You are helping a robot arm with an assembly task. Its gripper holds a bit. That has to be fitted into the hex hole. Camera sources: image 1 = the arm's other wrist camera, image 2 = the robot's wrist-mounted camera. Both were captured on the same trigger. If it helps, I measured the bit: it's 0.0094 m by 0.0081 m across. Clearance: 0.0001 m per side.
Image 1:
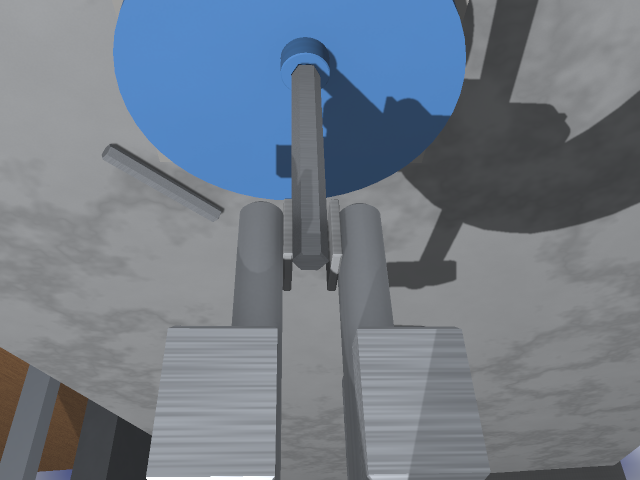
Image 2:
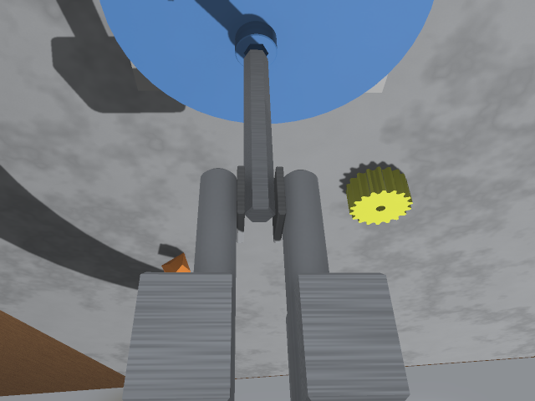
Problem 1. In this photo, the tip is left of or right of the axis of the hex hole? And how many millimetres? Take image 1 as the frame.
right, 0.1 mm

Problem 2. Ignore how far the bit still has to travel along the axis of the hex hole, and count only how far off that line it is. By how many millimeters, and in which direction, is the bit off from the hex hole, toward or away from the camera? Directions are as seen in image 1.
1.2 mm toward the camera

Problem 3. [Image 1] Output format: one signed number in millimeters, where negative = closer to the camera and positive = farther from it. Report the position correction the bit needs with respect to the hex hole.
1.2
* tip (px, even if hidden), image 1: (305, 74)
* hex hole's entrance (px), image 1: (305, 74)
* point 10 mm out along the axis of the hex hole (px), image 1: (305, 94)
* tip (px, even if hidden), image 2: (255, 57)
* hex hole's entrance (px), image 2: (256, 53)
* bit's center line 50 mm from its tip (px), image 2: (258, 156)
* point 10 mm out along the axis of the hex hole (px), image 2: (256, 70)
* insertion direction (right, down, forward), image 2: [-0.03, -0.82, 0.57]
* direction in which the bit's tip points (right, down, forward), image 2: [-0.03, -0.82, 0.57]
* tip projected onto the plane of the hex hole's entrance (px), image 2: (255, 55)
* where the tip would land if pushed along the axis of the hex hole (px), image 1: (305, 71)
